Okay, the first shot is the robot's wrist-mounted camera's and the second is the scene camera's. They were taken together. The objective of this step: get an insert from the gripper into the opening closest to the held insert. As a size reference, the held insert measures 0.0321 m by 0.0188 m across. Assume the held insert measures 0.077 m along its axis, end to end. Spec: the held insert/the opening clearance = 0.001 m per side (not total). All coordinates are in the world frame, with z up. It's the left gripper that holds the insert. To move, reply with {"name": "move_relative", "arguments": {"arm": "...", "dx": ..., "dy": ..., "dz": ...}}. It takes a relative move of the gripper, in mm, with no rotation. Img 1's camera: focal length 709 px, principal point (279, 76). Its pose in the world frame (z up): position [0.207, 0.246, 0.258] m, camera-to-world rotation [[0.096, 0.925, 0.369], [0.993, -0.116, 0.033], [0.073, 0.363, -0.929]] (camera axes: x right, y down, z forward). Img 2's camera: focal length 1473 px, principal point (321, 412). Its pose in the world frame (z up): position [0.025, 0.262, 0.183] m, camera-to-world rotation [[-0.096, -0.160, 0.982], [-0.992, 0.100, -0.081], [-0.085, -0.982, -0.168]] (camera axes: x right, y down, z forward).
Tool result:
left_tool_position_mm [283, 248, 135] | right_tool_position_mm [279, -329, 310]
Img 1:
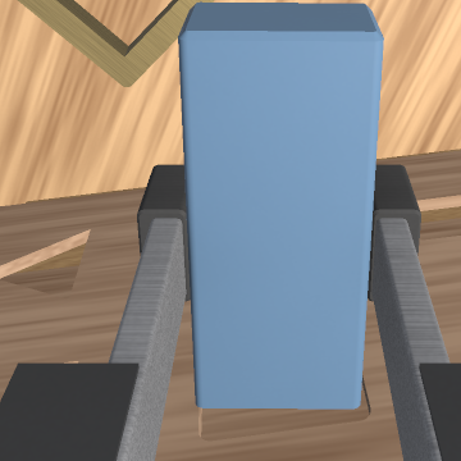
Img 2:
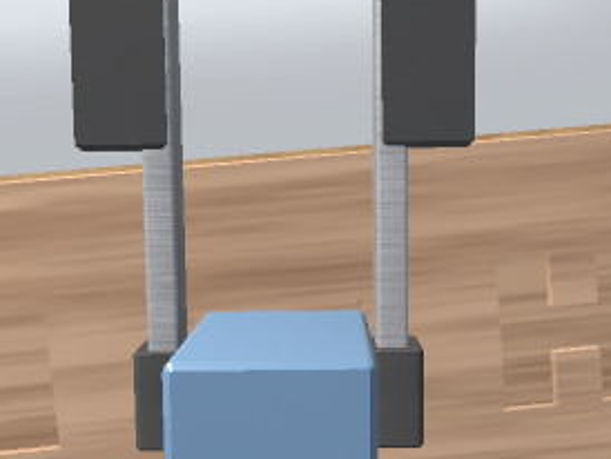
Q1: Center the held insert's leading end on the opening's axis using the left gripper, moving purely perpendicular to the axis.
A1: {"name": "move_relative", "arguments": {"arm": "left", "dx": 0, "dy": 0, "dz": 0}}

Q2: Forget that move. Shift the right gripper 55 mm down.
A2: {"name": "move_relative", "arguments": {"arm": "right", "dx": 0, "dy": 0, "dz": -55}}
